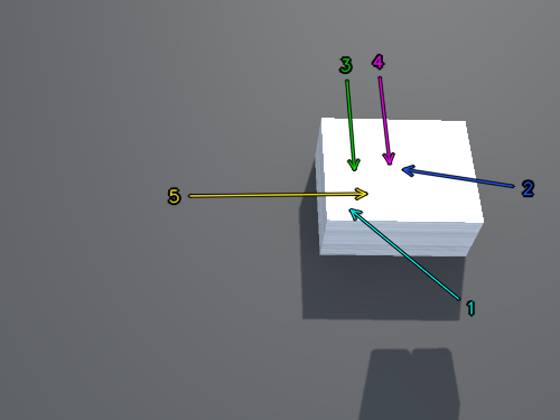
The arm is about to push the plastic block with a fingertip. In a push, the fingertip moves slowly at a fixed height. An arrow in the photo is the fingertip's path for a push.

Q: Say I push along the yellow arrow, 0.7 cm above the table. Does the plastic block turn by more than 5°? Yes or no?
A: No
